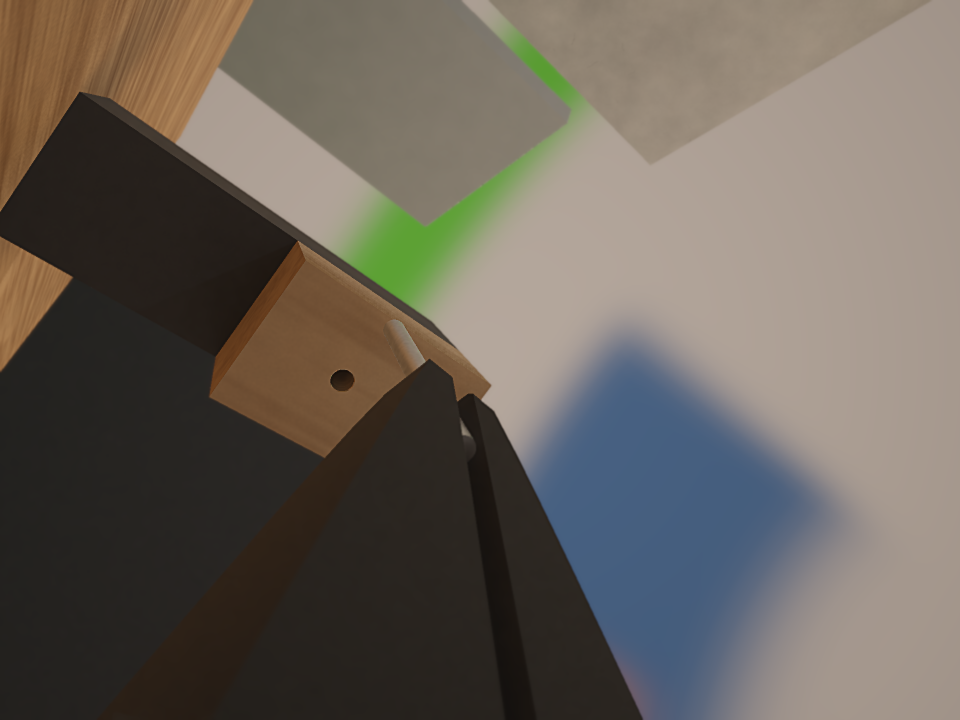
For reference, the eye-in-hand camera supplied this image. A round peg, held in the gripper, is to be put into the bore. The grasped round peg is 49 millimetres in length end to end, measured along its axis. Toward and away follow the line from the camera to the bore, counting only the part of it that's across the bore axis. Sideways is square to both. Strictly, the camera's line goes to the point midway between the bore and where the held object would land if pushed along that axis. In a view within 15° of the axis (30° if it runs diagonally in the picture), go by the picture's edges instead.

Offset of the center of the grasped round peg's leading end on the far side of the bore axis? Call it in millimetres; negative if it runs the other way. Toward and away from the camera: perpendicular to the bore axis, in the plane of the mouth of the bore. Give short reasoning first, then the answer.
Leading end at (393, 329), bore at (342, 380)
Gap along the axis ≈ 7.2 mm
Pushed straight in, it lands at (386, 320)
Its miss has a component of 34.9 px to the near side
Scale that way ≈ 4.67 px/mm
Offset = 34.9 / 4.67 = 7.5 mm
Answer: -7.5
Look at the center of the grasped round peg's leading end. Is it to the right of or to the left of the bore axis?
right
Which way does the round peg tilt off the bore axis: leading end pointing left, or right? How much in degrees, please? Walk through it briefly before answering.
Leading end at (393, 329)
20 mm back along its center line: (414, 366)
If it were straight, that would be at (417, 363)
The difference has a component of 4.3 px left
At about 6.1 px/mm, that's 4.3 / 6.1 = 0.7 mm
Its tail end leans asin(0.7 / 20) = 2° that way, so its leading end points right
Answer: 2° right
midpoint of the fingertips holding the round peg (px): (440, 398)
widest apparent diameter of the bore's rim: 24 px
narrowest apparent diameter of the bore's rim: 21 px
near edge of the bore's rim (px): (337, 371)
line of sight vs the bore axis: 21°
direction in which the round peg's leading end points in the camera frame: [-0.28, -0.34, 0.90]
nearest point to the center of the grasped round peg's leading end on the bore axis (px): (346, 393)
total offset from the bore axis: 15.4 mm
